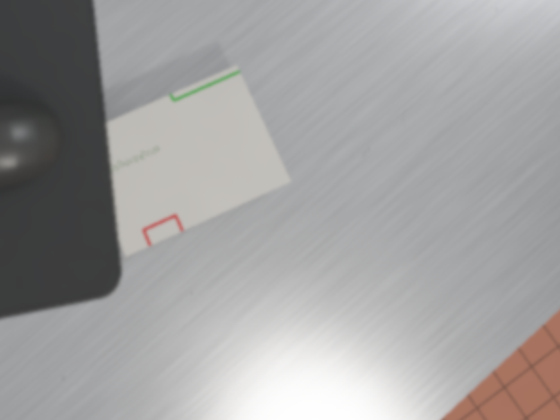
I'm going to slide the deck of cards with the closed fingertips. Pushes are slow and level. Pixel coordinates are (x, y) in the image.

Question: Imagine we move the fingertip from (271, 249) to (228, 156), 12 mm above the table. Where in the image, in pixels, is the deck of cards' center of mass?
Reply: (181, 158)

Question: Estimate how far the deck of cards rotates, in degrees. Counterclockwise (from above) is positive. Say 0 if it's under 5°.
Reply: 26
